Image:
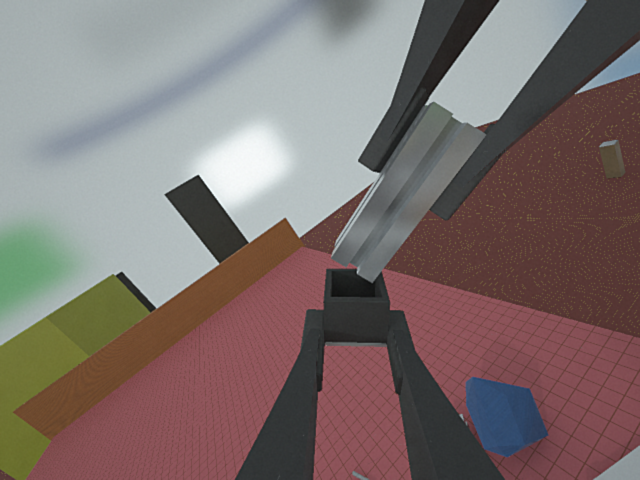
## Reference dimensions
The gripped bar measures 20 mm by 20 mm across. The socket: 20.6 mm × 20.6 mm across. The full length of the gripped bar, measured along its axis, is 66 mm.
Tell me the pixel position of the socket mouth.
[354, 283]
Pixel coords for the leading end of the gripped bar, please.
[353, 260]
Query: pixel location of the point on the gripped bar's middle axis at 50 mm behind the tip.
[423, 159]
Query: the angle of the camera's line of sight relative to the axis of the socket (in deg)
58°
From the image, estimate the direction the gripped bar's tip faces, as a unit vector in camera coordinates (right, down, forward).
[-0.48, 0.78, 0.40]
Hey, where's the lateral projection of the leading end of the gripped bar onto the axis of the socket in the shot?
[355, 268]
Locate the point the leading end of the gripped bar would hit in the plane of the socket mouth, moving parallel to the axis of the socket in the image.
[352, 274]
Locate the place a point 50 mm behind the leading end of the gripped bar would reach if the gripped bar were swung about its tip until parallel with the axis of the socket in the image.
[354, 141]
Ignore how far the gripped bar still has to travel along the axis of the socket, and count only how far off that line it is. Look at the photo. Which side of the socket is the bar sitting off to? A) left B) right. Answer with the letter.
A
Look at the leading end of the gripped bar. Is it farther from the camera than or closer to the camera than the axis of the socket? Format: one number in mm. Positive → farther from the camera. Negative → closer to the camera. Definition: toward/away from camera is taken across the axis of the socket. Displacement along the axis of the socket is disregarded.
7.1
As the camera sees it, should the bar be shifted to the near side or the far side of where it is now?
the near side
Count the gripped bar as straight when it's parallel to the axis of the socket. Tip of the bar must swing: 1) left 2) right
2
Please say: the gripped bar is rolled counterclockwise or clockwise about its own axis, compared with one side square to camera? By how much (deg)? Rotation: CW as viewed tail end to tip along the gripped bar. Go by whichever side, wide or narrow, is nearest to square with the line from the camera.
counterclockwise, 11°
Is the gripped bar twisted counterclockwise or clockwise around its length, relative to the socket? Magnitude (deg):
clockwise, 6°
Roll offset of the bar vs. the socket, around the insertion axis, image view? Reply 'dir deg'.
cw 6
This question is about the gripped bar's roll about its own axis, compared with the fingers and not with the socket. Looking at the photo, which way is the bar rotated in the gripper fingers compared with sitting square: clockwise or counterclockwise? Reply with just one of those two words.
counterclockwise
